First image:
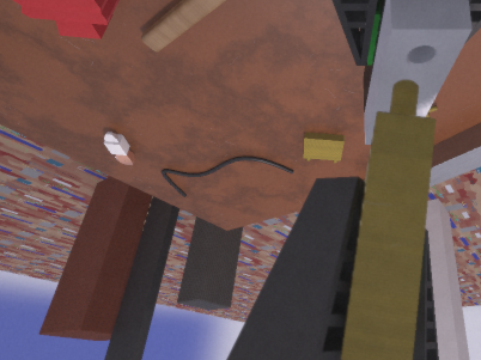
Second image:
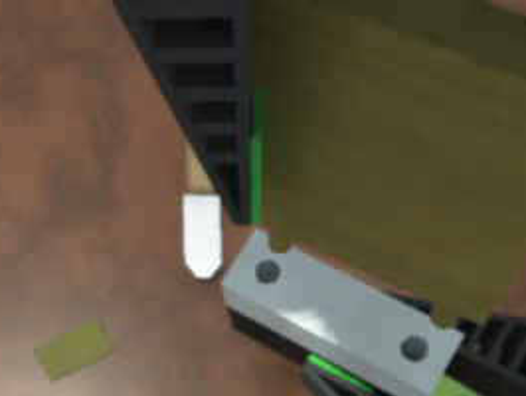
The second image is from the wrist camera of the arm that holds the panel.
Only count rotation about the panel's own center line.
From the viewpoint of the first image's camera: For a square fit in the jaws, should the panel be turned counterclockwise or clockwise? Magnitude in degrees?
30° counterclockwise
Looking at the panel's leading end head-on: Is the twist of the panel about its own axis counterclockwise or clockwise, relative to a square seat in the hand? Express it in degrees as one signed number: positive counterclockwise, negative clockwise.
30
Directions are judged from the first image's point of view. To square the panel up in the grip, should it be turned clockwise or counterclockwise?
counterclockwise
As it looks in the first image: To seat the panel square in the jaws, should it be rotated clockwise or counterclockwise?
counterclockwise
